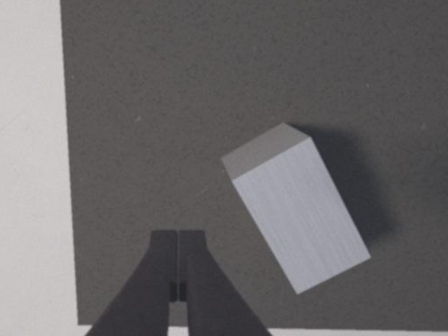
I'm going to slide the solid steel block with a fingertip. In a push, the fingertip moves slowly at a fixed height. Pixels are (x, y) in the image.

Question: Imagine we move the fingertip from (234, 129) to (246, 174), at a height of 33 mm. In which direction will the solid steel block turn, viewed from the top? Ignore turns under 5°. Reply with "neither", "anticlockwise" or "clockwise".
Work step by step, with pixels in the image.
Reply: In the image, it goes mostly down.
The center of mass is at (289, 203).
The push's line passes left of the center of mass.
Pushing down, left of the center of mass, turns it counterclockwise.
Answer: anticlockwise
